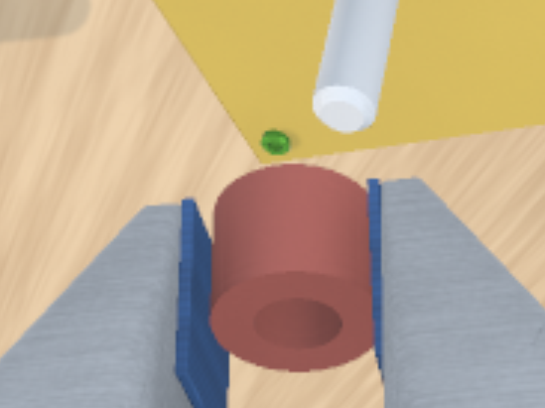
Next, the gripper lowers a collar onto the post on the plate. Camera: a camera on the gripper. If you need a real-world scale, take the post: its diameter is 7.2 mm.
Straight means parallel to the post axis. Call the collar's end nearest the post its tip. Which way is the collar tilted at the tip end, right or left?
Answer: Left
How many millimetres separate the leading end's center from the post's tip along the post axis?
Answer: 13 mm
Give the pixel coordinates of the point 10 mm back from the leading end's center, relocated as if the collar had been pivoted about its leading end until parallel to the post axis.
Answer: (280, 293)
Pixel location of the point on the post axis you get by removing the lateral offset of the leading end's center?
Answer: (323, 207)
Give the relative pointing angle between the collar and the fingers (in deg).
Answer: 0.0
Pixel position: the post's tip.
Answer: (342, 116)
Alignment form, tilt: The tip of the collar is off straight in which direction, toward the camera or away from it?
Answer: The tip is off straight by 3.1° away from the camera.
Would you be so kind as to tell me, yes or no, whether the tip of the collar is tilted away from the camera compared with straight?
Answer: Yes
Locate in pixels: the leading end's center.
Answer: (297, 218)
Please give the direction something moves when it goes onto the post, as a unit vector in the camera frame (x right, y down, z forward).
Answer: [0.10, -0.87, 0.48]
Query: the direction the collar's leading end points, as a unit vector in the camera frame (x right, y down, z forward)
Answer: [-0.09, -0.87, 0.48]
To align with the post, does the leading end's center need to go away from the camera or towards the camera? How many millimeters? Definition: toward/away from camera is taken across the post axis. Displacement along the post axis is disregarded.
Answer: 3 mm towards
